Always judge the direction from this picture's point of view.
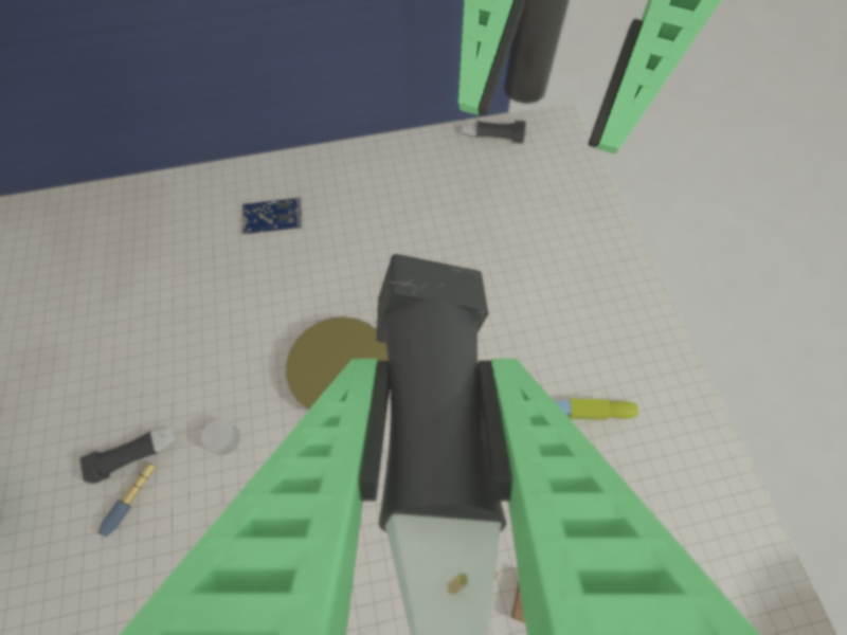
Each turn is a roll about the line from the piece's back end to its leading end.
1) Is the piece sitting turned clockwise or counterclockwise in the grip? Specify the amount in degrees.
clockwise, 18 deg
